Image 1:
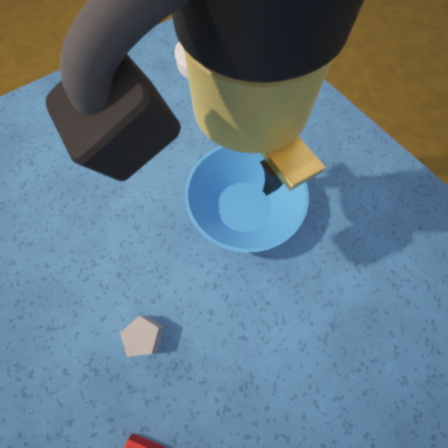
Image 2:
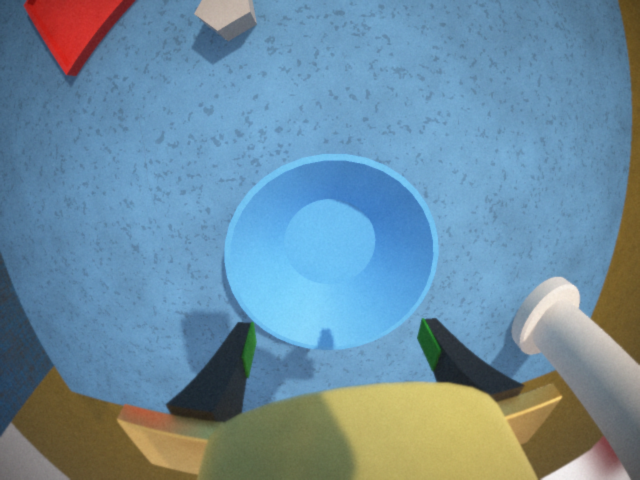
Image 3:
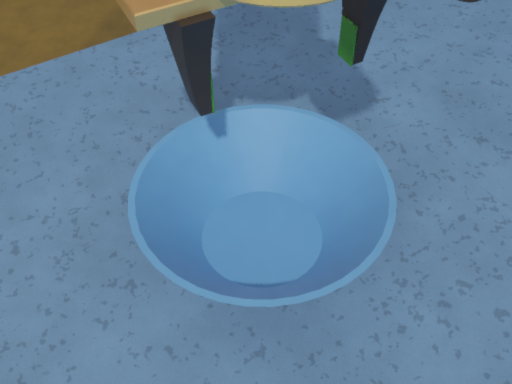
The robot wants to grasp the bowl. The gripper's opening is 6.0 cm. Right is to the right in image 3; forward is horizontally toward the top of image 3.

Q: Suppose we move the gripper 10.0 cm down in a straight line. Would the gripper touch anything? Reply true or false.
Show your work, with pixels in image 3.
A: Path of the gripper's tip: (279, 82) to (275, 237)
Height above the table: 11.1 cm to 1.1 cm
After 9.7 cm, a finger hits the bowl at (339, 214).
Answer: true
